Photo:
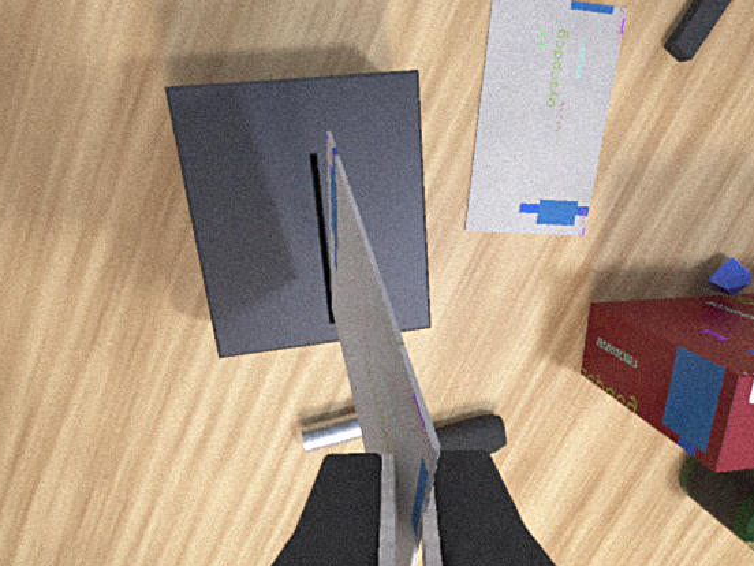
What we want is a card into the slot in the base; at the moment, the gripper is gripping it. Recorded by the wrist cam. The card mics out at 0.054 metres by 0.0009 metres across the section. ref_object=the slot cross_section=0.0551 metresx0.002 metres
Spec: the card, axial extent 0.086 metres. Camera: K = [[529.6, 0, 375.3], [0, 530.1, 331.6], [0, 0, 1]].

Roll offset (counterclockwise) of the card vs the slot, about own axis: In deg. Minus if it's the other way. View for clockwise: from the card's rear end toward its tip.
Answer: -2

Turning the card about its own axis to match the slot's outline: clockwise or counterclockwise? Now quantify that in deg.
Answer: Counterclockwise, 2°

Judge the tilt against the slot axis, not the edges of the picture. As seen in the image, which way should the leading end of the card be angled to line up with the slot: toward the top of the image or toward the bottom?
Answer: bottom

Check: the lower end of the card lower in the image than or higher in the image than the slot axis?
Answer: Higher

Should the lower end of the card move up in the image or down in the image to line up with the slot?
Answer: Down

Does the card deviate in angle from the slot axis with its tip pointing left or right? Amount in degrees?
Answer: Left, 2°

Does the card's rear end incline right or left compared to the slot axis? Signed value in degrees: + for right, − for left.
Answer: 2

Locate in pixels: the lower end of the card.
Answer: (331, 231)

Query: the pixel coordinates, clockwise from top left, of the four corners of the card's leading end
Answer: (326, 136), (330, 136), (334, 303), (331, 304)

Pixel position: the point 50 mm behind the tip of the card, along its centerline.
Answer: (369, 372)

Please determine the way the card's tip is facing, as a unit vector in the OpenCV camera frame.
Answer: [-0.21, -0.69, 0.69]

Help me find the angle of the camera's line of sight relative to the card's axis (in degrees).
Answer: 34°

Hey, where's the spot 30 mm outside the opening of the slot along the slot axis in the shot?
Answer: (333, 261)

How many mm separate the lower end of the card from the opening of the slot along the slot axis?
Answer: Unclear when looking along the axis: probably 22 to 40 mm. A side view would settle it.

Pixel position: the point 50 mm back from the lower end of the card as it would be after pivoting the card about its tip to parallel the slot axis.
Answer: (362, 273)

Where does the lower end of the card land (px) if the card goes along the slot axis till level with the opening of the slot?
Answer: (320, 216)
